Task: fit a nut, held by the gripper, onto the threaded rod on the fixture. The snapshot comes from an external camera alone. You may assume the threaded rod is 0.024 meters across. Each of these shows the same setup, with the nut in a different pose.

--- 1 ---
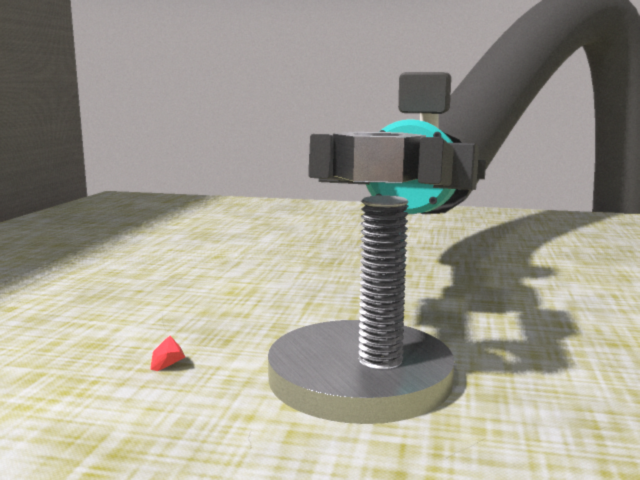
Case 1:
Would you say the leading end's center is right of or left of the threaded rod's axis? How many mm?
Left, 4 mm

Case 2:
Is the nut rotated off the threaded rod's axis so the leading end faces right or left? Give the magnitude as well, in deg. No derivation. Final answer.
0°

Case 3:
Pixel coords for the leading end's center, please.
(377, 176)

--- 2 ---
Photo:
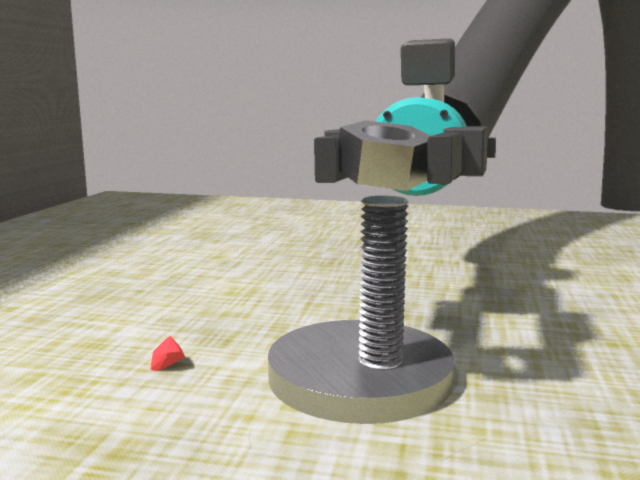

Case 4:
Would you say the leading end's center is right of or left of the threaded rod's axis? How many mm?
Left, 2 mm

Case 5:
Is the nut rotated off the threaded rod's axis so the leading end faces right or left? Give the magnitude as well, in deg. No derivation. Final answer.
Left, 6°

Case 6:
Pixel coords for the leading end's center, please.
(382, 174)

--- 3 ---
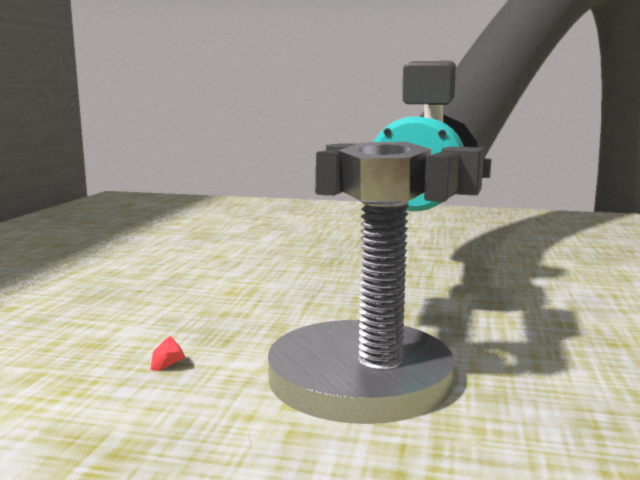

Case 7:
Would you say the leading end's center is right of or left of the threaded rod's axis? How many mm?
0 mm

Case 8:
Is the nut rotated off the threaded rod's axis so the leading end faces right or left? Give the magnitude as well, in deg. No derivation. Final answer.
Right, 2°

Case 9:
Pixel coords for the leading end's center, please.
(384, 190)

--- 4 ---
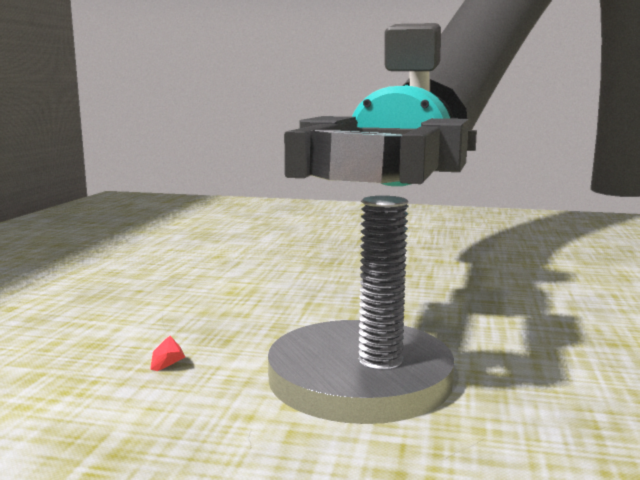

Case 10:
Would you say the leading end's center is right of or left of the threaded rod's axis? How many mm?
Left, 14 mm

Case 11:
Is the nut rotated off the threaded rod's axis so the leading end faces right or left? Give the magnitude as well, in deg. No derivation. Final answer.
Left, 2°

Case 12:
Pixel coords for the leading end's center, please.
(356, 177)

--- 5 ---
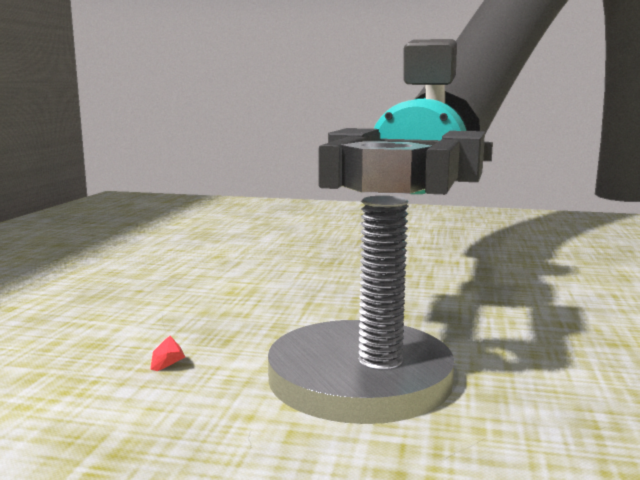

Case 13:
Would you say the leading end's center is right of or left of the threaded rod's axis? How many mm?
0 mm

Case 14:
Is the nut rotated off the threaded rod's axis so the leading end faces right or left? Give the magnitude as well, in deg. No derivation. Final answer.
0°

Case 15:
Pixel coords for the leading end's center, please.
(385, 186)

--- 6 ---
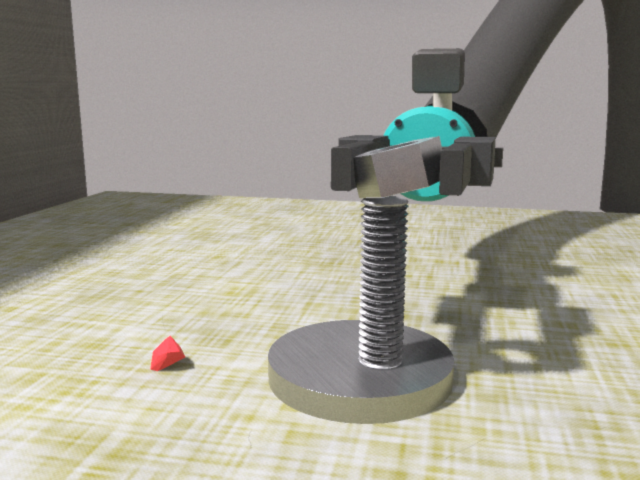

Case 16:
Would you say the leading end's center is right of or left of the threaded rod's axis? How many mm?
Right, 9 mm

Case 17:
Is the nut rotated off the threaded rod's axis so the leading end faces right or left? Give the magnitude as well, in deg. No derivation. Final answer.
Right, 15°

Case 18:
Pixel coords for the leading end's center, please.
(403, 187)

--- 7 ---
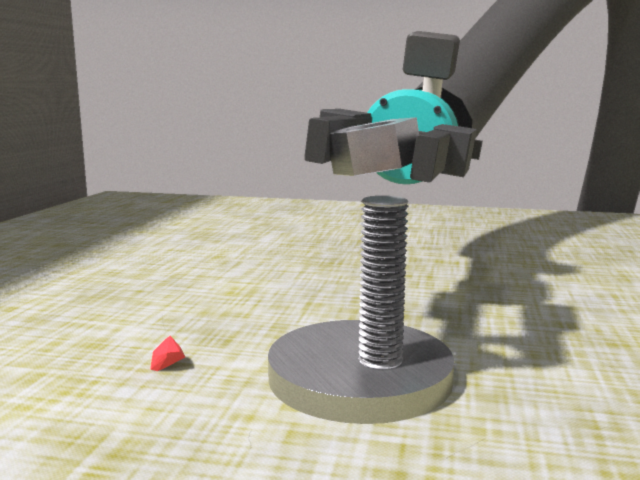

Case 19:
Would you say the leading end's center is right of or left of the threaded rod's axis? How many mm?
Left, 4 mm

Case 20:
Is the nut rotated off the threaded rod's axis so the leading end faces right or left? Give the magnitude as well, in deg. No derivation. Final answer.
Right, 11°

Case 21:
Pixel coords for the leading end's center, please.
(377, 166)

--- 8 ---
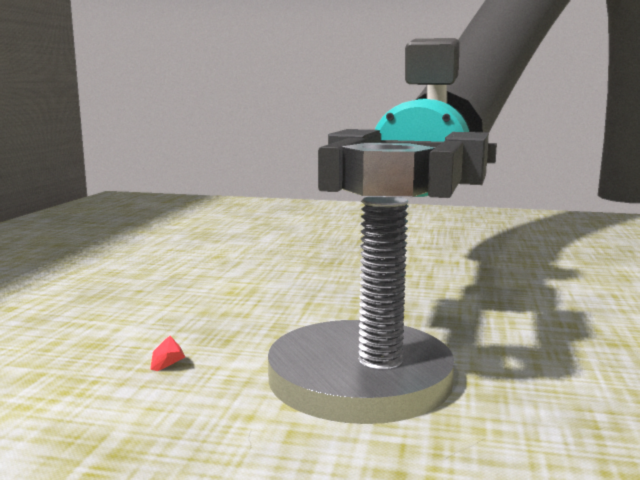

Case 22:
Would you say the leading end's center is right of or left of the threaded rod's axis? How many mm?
Right, 1 mm

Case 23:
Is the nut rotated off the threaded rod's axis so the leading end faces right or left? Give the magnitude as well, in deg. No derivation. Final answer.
0°

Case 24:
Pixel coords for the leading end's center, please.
(386, 189)
